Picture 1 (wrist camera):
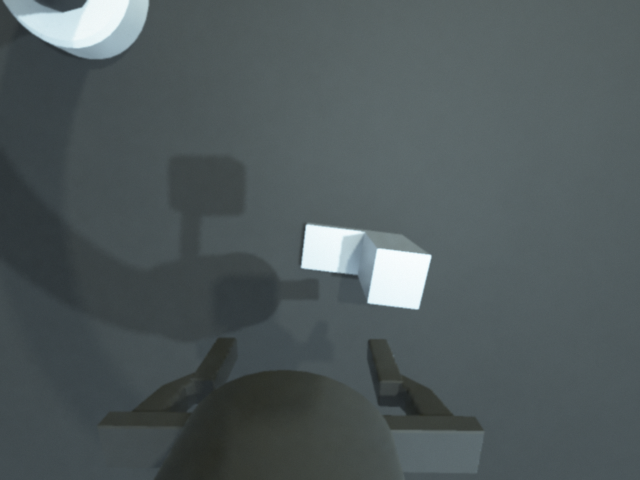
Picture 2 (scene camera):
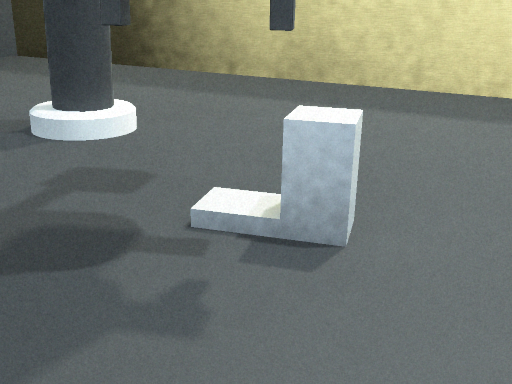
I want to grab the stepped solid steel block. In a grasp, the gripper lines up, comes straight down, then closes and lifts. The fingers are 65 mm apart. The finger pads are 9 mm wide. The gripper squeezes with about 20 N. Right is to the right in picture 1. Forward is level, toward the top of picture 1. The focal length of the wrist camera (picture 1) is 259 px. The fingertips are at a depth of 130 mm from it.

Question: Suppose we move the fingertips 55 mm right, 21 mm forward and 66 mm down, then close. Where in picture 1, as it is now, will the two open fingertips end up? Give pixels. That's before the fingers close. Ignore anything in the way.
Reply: (339, 265) and (428, 266)

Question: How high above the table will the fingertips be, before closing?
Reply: 34 mm

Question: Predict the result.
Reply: It's held firmly, and lifts cleanly.
